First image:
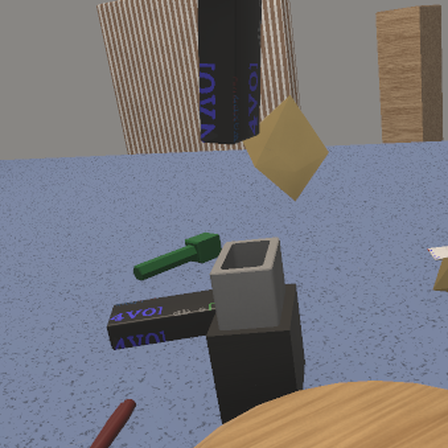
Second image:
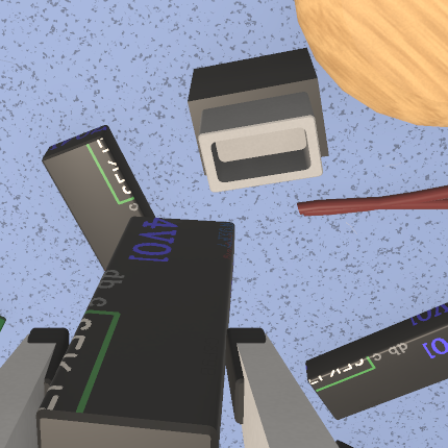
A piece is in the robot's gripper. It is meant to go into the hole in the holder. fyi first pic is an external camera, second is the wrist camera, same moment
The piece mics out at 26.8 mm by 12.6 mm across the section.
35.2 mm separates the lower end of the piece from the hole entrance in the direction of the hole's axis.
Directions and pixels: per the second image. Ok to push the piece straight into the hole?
Not yet. Tilt the piece's tail end 2° to the right and 8° further from the camera, pivoting on its leading end. Twist it 12° anticlockwise, as seen from its tail end. Move the piece 21 mm to the right and 8 mm nearer to the camera. Then push it straight in.
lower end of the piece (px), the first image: [231, 138]
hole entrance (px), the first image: [246, 254]
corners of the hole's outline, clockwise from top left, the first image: [232, 243], [270, 239], [262, 266], [219, 270]
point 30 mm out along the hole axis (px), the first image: [233, 164]
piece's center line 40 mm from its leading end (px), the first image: [230, 10]
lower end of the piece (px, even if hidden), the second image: [181, 240]
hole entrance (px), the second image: [260, 155]
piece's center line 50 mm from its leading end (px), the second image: [150, 357]
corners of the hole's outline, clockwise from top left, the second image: [209, 142], [305, 126], [312, 168], [218, 183]
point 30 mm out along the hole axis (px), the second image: [264, 207]
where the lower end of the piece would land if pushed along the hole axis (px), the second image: [190, 176]
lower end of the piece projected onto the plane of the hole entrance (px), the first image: [245, 236]
